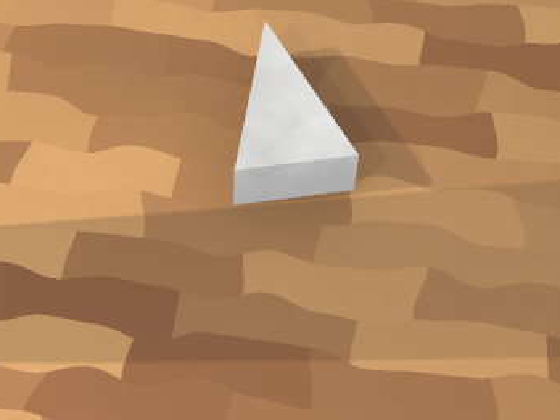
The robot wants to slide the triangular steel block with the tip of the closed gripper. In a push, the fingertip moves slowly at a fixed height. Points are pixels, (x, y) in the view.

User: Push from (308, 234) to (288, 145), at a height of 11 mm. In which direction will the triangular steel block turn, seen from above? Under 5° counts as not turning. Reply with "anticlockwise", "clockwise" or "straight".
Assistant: straight
